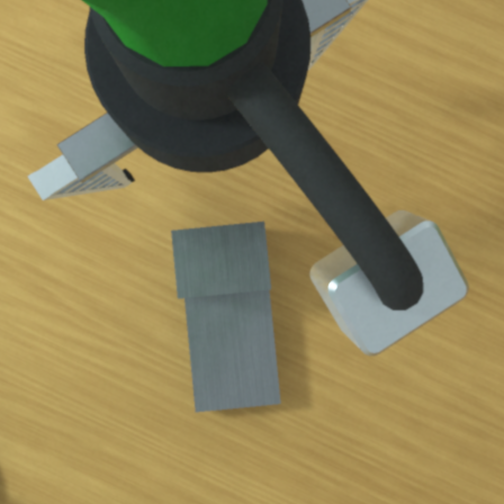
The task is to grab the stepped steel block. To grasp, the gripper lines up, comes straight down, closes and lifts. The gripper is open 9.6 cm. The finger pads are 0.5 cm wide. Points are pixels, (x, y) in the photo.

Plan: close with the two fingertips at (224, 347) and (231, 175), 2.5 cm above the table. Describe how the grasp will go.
It's held firmly, and lifts cleanly.
